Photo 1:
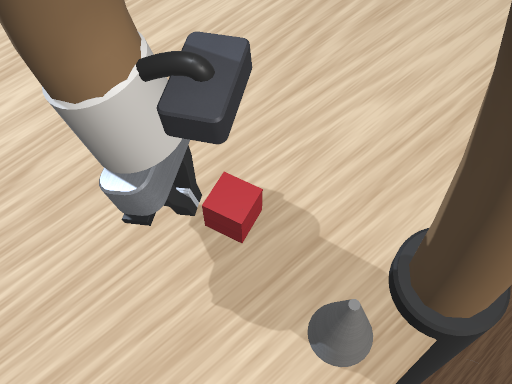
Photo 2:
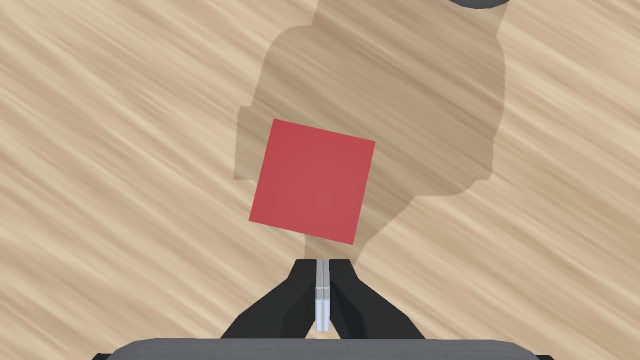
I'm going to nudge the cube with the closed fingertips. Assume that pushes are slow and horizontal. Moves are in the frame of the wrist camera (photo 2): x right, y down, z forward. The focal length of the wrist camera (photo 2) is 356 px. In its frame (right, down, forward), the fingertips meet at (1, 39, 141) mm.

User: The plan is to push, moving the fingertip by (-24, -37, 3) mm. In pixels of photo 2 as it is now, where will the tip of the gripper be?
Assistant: (264, 185)

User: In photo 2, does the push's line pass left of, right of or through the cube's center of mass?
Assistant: Left of it

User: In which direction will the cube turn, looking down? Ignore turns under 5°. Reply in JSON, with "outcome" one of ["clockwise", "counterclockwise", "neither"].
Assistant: {"outcome": "clockwise"}

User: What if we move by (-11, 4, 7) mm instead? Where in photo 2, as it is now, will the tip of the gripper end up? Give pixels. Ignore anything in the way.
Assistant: (296, 284)

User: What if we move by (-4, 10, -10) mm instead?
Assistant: (310, 312)
